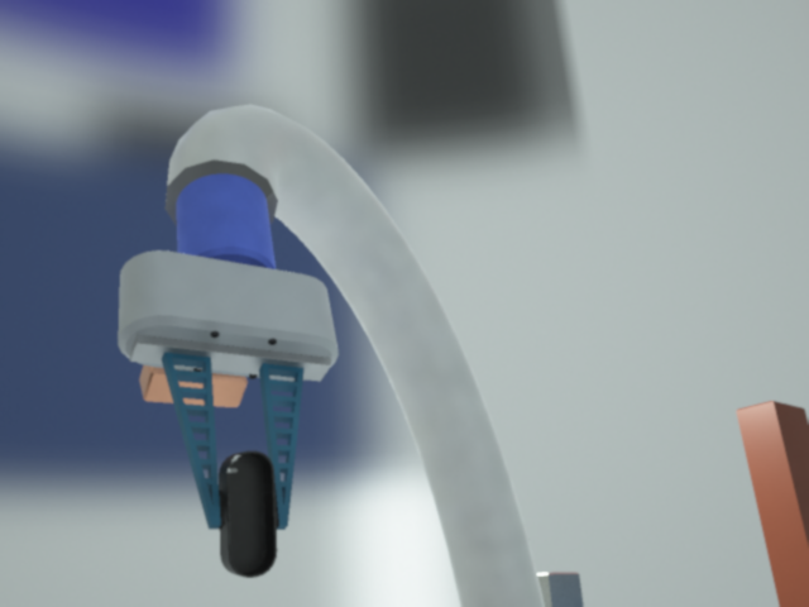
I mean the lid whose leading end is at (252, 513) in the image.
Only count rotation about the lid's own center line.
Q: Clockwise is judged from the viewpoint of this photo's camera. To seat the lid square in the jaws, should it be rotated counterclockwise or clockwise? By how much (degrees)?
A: clockwise, 6°
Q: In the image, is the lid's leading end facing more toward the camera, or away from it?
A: toward
